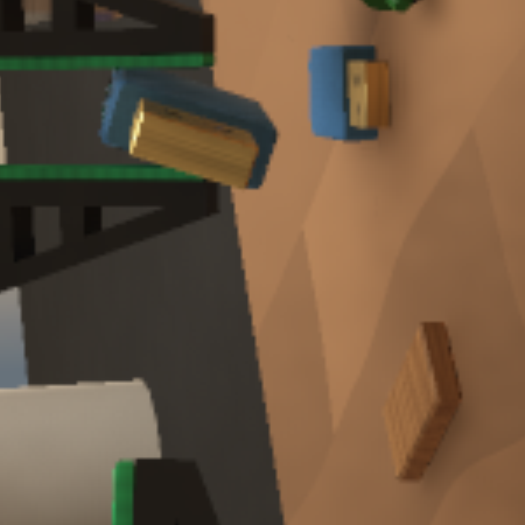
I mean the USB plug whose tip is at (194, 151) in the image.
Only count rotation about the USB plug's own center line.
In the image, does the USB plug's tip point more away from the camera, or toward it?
toward

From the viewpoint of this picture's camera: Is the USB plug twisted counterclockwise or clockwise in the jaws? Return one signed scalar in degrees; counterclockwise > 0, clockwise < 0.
-19

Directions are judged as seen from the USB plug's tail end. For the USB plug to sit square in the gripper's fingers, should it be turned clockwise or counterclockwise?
clockwise

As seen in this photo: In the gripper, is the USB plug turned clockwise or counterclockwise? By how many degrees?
19 deg clockwise

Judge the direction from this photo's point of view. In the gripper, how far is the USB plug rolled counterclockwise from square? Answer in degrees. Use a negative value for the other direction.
-19
